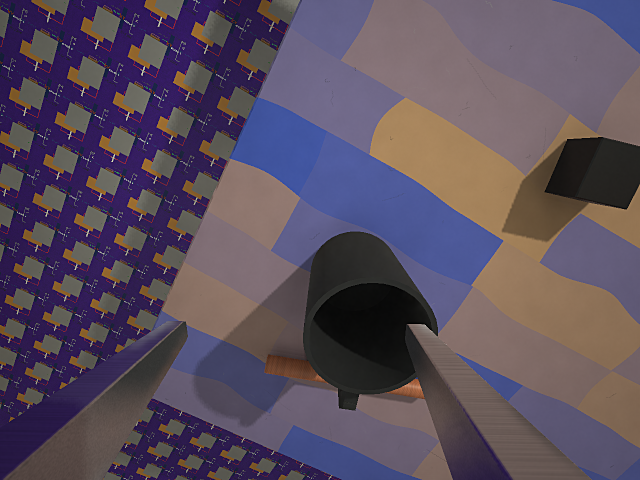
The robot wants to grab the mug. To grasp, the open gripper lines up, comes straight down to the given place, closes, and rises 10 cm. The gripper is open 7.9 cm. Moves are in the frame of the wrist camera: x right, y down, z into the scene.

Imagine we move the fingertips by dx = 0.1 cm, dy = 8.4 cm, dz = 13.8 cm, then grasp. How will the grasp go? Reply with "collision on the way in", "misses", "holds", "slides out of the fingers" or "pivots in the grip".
slides out of the fingers
